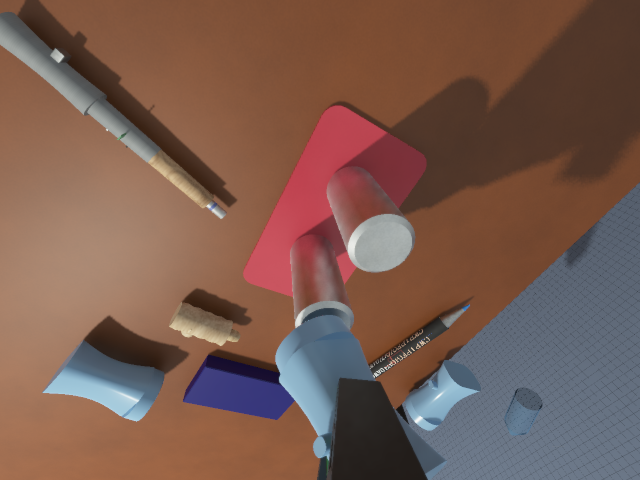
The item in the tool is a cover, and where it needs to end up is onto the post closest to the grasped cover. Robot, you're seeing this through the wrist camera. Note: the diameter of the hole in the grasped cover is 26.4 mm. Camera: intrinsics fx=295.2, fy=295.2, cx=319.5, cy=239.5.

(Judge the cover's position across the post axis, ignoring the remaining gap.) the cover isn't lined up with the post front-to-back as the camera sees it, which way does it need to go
forward, toward the camera
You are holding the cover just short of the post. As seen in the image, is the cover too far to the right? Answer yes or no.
No
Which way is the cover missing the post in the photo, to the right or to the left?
It's missing it to the left.
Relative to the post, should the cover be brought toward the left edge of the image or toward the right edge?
It should be brought toward the right edge.
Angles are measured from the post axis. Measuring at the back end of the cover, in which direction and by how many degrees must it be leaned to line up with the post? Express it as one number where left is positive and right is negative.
+20.4°
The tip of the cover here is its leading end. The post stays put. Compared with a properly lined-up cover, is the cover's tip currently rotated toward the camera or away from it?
The tip is rotated 7.4° toward the camera.
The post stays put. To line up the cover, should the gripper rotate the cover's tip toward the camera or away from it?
Rotate the tip 7.4° away from the camera.
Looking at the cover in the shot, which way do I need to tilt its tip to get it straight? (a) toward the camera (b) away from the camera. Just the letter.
b
